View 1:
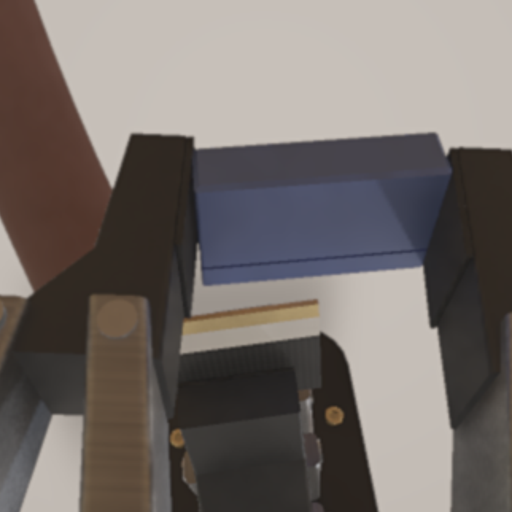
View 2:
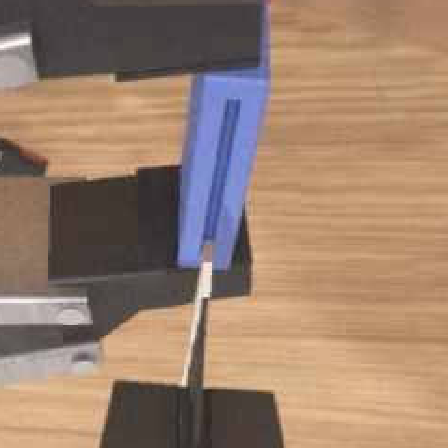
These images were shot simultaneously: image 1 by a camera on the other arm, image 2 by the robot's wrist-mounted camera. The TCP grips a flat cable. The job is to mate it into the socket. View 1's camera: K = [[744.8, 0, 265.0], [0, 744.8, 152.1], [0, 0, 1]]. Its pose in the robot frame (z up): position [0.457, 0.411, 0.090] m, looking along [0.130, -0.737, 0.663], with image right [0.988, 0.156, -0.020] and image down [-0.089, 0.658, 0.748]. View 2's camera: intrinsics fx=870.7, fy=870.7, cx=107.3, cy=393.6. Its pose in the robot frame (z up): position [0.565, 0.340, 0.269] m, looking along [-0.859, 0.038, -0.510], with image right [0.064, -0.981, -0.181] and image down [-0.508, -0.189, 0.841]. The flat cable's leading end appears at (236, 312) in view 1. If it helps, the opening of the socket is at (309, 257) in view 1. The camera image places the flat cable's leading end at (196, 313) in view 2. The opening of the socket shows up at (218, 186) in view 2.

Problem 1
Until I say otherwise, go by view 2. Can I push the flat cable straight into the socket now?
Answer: No. Tilt the flat cable's tail end 5.0 deg further from the camera, pivoting on its leading end. Shift the flat cable 0.28 cm to the right and 1.18 cm nearer to the camera. Then slide it straight in.
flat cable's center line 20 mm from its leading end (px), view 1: (246, 369)
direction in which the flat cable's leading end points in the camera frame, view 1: [-0.07, -0.69, -0.72]
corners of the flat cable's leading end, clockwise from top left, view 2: (204, 240), (213, 240), (189, 375), (181, 374)
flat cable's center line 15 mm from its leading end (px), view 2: (190, 399)
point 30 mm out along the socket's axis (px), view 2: (217, 369)
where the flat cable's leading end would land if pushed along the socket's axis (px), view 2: (197, 245)
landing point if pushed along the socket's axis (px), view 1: (235, 271)
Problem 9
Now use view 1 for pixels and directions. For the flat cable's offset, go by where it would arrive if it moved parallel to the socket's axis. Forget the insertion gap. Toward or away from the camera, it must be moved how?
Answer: Away from the camera
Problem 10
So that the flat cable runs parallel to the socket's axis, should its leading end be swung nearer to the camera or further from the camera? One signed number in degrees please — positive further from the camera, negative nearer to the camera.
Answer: -1.7
